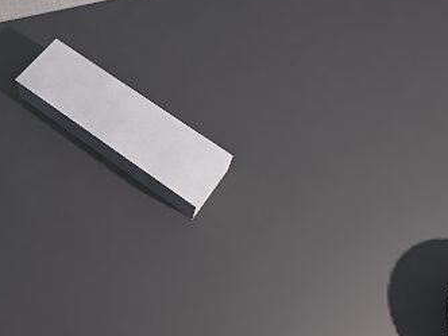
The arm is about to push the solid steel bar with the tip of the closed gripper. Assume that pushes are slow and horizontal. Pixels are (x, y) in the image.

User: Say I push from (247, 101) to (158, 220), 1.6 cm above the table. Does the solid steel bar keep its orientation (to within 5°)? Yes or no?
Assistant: No
